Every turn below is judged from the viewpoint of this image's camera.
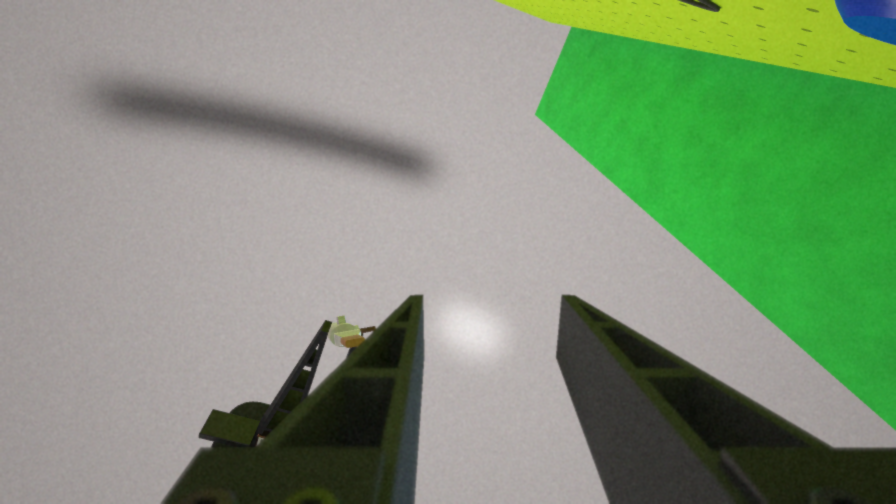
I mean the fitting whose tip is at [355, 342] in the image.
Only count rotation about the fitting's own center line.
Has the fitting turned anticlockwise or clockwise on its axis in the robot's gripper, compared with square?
anticlockwise

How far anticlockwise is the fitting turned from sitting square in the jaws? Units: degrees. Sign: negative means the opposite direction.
26.2
